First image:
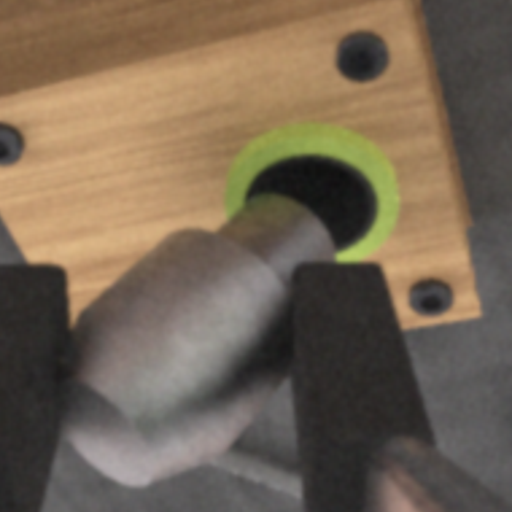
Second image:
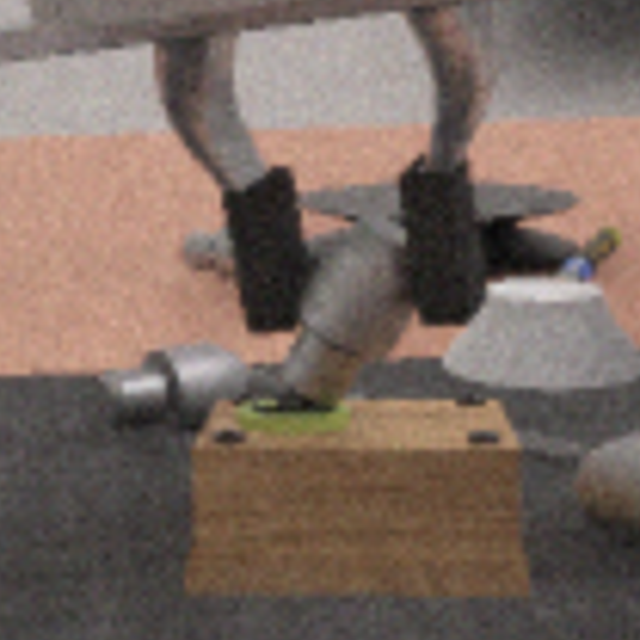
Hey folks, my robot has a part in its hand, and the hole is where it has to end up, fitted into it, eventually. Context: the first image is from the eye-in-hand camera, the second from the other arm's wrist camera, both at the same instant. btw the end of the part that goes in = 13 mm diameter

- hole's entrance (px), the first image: (310,207)
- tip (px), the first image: (296,233)
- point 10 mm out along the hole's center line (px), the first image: (309,267)
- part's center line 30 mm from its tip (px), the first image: (128,404)
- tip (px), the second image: (305,393)
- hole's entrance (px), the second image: (293,408)
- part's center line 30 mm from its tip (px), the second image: (385,252)
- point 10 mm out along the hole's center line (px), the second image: (292,353)
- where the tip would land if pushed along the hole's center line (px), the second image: (305,407)
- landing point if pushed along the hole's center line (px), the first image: (296,219)

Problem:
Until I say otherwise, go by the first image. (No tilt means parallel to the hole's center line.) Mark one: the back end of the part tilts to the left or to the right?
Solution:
left

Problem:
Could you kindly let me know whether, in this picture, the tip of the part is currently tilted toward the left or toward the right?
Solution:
The tip is tilted toward the right.

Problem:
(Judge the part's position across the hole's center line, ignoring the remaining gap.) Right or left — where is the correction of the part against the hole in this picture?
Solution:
Right

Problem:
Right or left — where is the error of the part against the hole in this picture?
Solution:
Left

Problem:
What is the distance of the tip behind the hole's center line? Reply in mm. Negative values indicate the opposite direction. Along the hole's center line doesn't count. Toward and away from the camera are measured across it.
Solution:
1.9

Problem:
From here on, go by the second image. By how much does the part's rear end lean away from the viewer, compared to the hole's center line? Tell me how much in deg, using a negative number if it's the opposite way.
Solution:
-12

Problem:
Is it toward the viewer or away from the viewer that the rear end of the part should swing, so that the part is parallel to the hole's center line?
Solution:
away
